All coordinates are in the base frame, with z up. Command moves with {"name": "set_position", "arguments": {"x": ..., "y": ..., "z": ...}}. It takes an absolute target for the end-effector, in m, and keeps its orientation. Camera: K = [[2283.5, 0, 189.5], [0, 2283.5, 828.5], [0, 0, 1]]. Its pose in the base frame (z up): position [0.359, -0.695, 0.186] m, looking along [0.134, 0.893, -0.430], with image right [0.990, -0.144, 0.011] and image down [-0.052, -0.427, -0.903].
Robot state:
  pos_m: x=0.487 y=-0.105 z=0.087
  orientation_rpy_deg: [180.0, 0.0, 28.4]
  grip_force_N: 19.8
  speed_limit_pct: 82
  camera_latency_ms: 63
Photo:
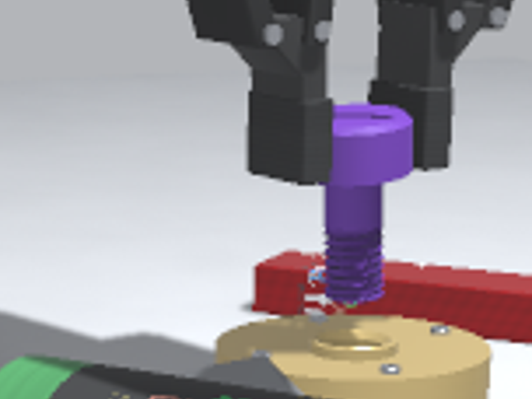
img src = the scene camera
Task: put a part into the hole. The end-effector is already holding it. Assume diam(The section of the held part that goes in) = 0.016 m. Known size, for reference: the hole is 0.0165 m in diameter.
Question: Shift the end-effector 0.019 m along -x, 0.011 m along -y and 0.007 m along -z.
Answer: {"name": "set_position", "arguments": {"x": 0.468, "y": -0.116, "z": 0.080}}
